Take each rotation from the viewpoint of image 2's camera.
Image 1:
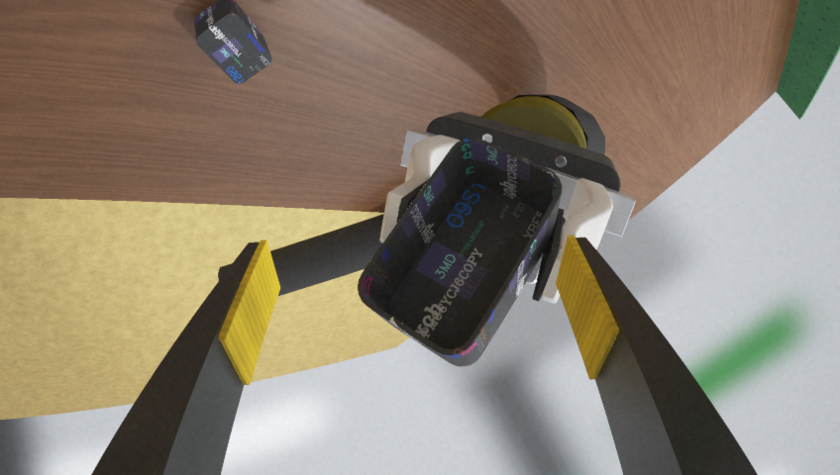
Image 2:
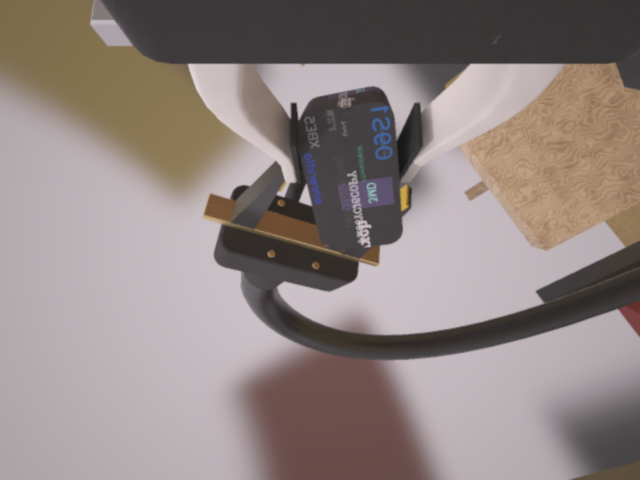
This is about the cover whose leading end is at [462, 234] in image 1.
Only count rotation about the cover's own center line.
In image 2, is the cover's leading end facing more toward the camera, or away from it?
Away

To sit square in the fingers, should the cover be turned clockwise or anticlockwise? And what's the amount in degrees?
Clockwise, 11°
